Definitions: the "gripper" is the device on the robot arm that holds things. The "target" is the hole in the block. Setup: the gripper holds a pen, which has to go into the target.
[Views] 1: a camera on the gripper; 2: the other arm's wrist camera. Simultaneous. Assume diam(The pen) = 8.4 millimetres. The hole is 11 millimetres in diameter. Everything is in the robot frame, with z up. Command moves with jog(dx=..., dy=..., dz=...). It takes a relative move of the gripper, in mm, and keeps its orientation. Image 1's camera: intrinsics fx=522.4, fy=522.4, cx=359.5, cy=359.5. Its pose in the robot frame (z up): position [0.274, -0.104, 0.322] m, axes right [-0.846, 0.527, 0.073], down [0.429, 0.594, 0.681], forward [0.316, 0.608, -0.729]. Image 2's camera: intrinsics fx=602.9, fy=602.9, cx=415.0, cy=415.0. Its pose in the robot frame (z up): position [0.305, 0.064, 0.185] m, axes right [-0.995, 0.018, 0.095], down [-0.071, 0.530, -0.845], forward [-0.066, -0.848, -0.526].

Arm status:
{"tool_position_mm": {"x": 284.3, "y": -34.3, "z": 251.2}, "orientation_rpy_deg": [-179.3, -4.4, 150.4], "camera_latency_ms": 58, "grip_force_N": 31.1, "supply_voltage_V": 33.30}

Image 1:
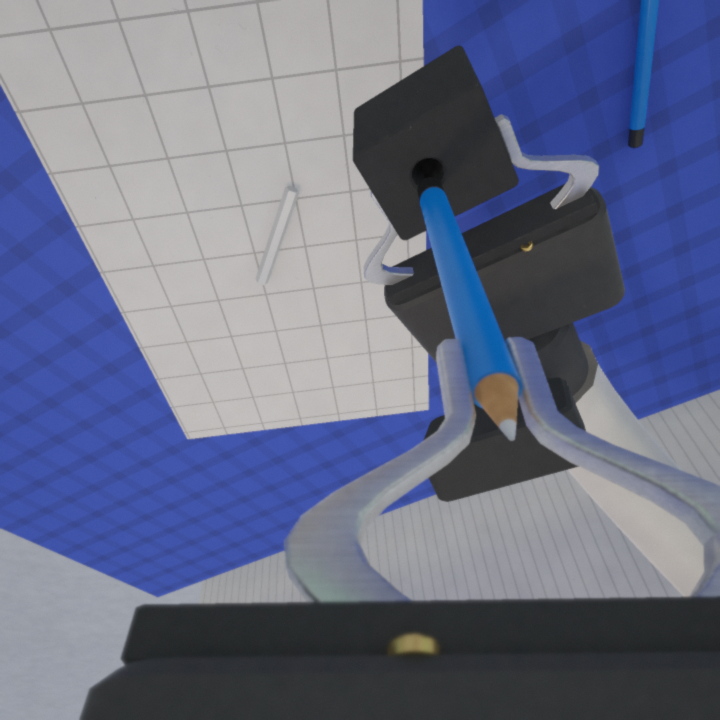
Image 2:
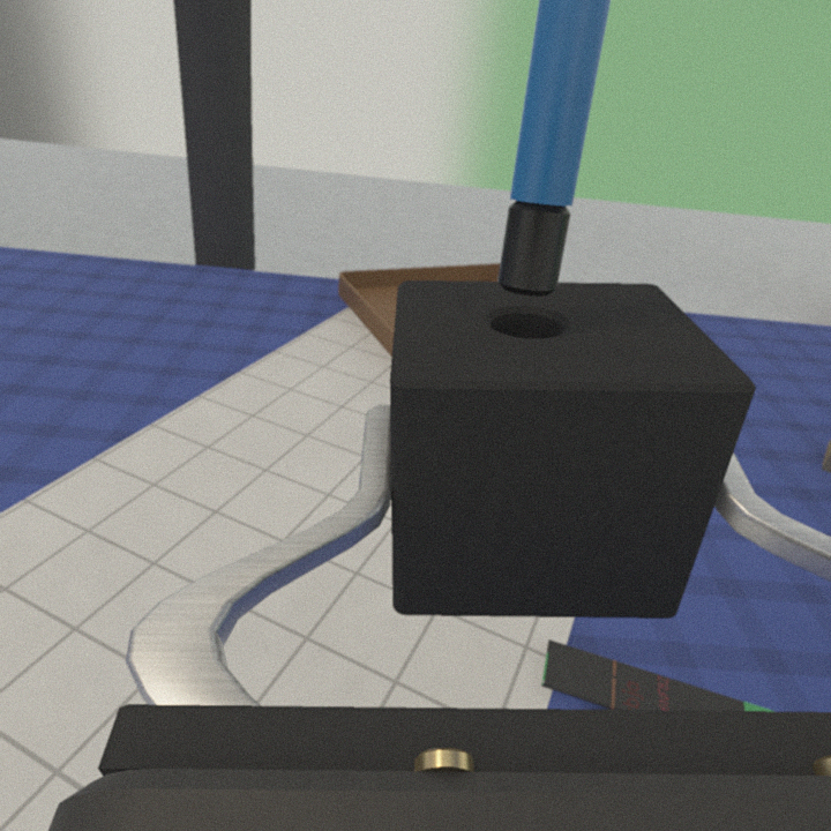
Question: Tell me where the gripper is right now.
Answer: {"x": 284.3, "y": -34.3, "z": 251.2}
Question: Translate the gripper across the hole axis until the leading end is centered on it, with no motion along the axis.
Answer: jog(dx=-1.1, dy=-2.1, dz=0.1)
